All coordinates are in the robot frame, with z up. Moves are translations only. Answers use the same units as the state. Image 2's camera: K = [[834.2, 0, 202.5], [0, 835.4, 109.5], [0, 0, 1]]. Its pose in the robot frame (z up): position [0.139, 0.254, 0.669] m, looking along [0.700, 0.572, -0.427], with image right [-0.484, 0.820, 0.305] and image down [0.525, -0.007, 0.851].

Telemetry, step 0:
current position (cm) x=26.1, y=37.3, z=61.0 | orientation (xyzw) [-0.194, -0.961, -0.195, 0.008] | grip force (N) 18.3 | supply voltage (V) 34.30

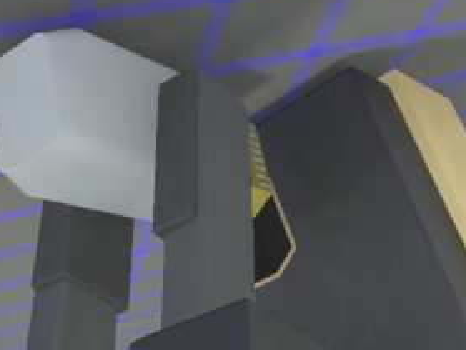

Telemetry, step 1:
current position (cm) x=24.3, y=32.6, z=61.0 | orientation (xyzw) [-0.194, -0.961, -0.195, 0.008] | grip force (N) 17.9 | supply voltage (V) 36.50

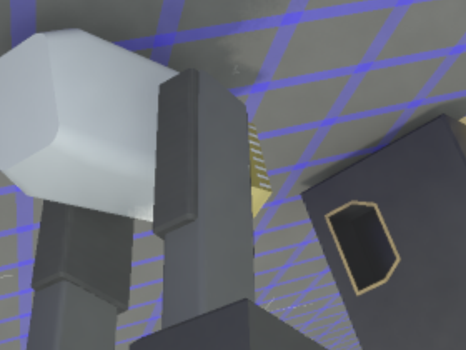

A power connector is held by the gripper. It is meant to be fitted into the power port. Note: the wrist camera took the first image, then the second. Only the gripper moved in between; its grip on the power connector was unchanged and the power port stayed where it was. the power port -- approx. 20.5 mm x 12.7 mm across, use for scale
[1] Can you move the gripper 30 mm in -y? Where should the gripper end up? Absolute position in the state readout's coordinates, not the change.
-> x=24.3, y=29.6, z=61.0
